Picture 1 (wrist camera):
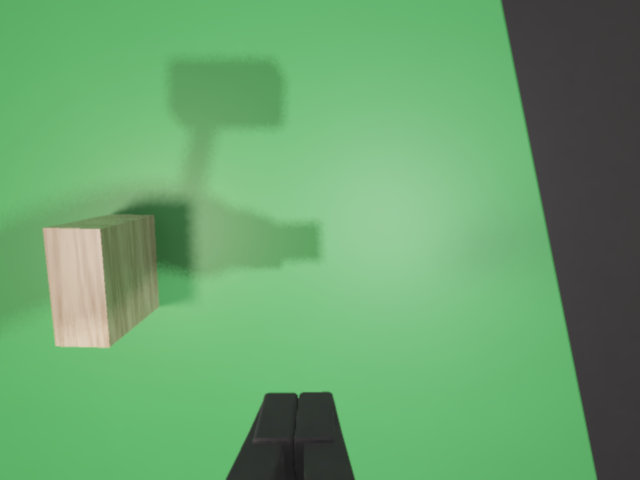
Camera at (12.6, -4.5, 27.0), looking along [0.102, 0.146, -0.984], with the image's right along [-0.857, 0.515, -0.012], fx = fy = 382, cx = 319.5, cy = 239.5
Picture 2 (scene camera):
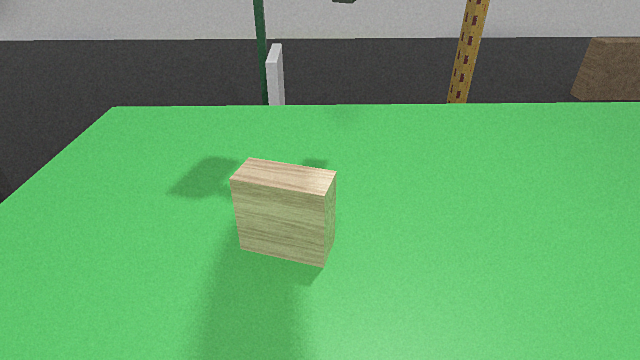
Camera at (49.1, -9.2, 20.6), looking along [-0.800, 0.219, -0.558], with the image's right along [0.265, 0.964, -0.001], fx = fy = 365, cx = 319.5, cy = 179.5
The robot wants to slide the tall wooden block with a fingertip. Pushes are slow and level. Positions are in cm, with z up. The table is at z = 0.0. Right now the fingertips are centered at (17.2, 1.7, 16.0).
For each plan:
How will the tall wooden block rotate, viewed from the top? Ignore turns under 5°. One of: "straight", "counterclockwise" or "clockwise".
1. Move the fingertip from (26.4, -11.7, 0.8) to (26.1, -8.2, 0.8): clockwise
